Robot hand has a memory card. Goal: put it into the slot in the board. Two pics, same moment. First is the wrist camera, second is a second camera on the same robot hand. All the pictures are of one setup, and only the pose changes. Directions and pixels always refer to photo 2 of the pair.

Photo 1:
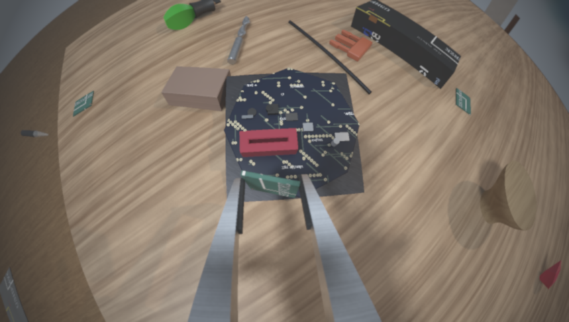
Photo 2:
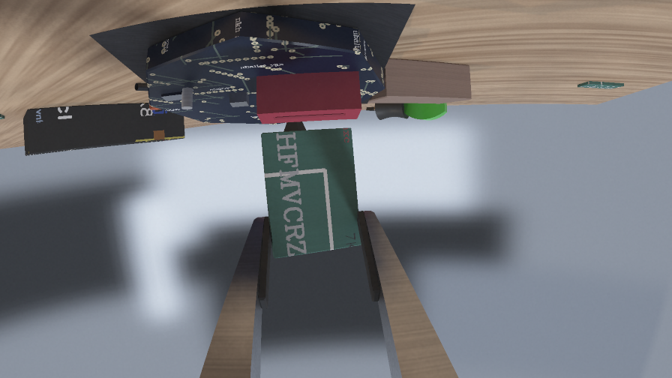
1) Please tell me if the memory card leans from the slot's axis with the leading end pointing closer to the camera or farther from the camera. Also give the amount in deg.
7 degrees closer
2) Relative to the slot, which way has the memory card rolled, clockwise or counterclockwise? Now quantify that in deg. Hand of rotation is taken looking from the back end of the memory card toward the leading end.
15 degrees clockwise
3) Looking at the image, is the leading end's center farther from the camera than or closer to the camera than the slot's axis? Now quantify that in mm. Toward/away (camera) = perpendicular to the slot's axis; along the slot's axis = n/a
32 mm closer
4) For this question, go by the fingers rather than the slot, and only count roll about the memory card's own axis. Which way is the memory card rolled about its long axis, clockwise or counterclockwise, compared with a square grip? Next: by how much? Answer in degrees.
15 degrees clockwise
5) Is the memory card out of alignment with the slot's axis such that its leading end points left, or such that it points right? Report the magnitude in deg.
2 degrees left
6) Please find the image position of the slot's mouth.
(309, 116)

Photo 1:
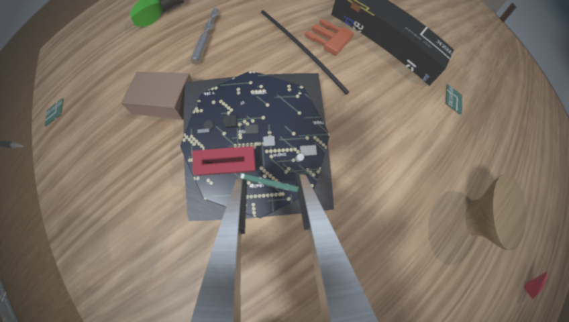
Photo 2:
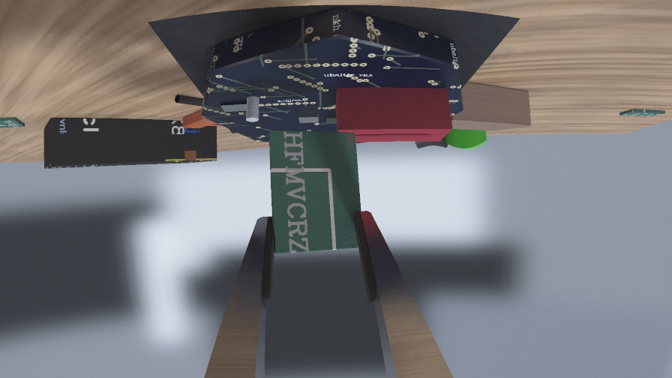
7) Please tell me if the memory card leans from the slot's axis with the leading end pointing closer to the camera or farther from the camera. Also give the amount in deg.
2 degrees closer
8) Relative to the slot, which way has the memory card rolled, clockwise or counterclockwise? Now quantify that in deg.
18 degrees clockwise
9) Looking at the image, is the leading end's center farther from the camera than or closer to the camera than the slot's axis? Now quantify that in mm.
18 mm closer
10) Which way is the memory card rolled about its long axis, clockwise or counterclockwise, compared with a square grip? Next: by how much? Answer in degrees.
17 degrees clockwise
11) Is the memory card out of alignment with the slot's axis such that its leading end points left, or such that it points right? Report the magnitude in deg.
2 degrees left
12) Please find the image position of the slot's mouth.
(393, 135)

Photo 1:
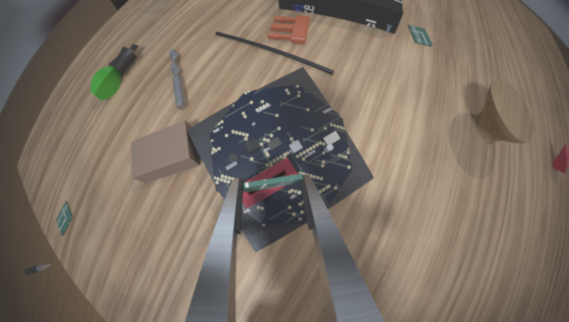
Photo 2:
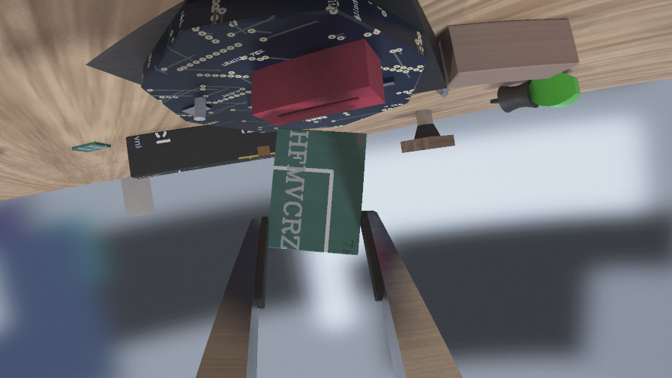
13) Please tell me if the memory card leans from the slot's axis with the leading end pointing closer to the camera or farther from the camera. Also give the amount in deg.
4 degrees closer
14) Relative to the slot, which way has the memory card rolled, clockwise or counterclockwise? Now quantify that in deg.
21 degrees clockwise
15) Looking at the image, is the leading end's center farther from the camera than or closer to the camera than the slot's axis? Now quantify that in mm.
2 mm closer
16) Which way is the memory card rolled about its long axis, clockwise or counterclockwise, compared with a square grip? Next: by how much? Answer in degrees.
7 degrees counterclockwise
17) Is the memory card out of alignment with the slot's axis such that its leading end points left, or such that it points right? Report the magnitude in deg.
8 degrees right
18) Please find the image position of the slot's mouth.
(317, 108)

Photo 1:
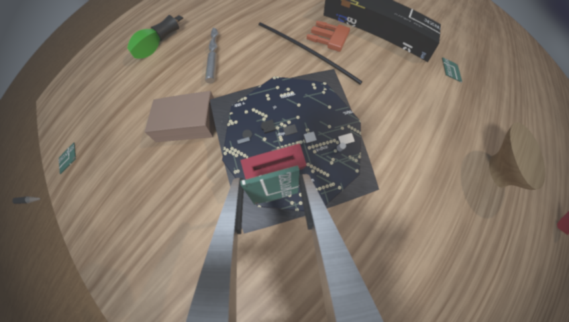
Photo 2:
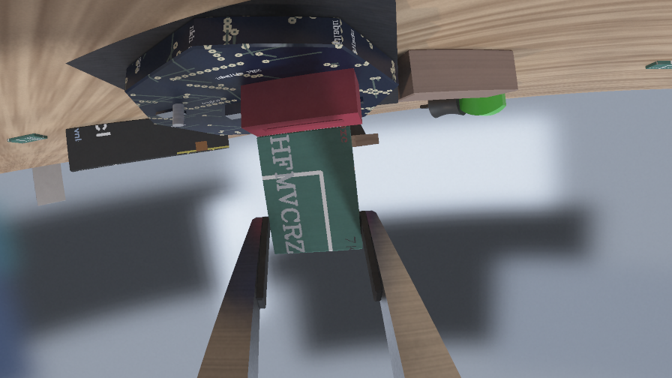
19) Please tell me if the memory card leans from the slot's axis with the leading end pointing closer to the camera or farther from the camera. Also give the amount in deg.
15 degrees closer
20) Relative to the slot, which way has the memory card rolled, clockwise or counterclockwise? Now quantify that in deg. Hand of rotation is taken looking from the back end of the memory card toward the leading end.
1 degree clockwise
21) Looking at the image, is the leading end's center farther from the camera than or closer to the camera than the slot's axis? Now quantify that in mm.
20 mm closer
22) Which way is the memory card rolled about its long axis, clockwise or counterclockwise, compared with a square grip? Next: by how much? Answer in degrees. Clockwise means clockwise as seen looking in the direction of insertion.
11 degrees counterclockwise
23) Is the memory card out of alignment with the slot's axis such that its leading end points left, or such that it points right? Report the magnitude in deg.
4 degrees left
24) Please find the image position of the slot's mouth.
(303, 125)
